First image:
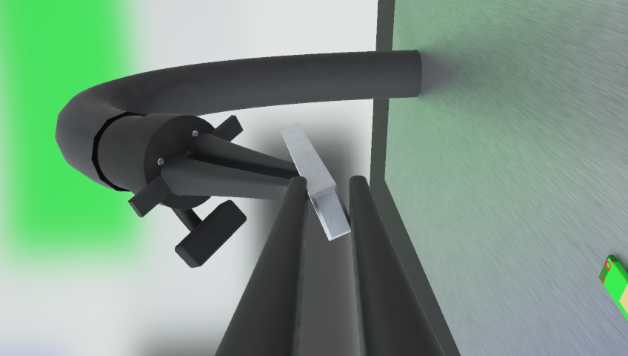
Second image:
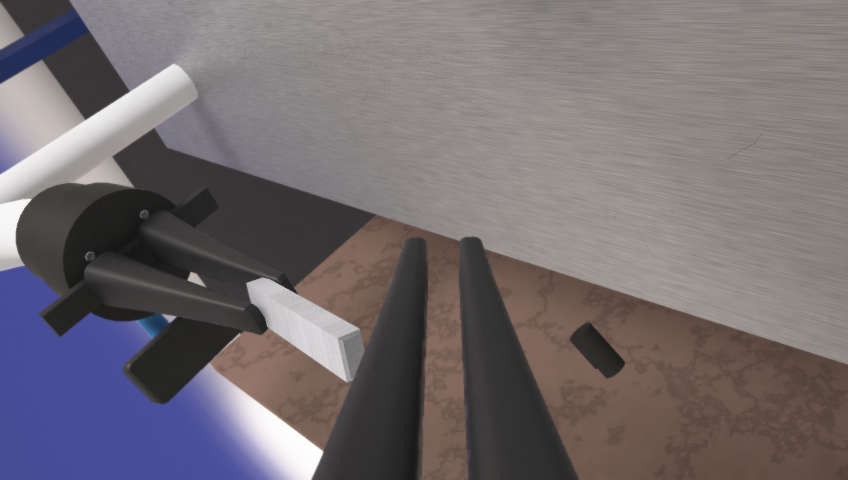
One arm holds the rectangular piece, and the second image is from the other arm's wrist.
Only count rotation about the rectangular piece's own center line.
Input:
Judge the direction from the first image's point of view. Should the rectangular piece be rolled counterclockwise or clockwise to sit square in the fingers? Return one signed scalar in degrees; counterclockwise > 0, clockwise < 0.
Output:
-20

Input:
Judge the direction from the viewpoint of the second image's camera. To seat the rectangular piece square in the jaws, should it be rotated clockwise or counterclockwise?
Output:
Counterclockwise

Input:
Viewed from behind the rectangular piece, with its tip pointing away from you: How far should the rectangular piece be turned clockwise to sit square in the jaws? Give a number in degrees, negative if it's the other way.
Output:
20

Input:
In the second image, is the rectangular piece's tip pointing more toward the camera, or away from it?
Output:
Toward

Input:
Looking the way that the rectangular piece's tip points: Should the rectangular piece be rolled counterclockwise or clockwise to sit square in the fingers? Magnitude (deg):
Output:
Clockwise, 20 degrees
